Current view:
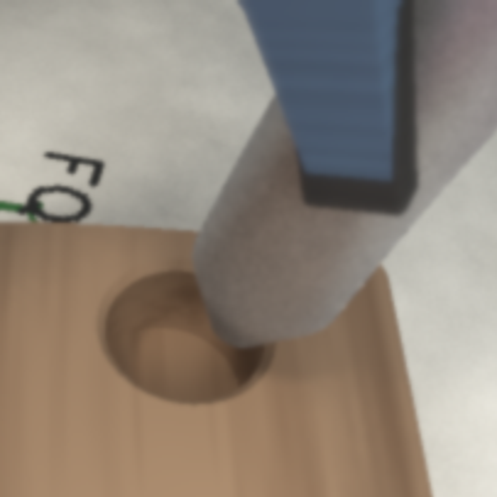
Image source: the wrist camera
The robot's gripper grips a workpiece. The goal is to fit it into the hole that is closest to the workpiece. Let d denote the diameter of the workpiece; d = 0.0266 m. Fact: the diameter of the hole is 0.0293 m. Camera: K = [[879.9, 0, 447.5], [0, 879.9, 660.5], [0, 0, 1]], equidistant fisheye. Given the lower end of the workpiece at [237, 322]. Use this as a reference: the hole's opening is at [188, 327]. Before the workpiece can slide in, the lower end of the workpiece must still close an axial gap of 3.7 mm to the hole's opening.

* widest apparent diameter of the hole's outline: 162 px
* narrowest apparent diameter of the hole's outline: 128 px
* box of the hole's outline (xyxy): [106, 265, 267, 395]
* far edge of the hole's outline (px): [211, 271]
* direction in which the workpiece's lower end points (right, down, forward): [-0.52, 0.24, 0.82]
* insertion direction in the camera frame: [-0.44, 0.28, 0.85]
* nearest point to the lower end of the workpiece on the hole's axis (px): [192, 314]
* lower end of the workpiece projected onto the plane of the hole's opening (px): [232, 334]
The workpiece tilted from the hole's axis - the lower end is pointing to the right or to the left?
left
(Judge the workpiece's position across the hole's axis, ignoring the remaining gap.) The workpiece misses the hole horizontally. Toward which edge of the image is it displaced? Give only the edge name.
right
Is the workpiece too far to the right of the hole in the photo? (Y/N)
Y
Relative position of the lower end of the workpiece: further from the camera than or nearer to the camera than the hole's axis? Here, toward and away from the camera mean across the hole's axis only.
further
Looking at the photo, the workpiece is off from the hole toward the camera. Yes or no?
No
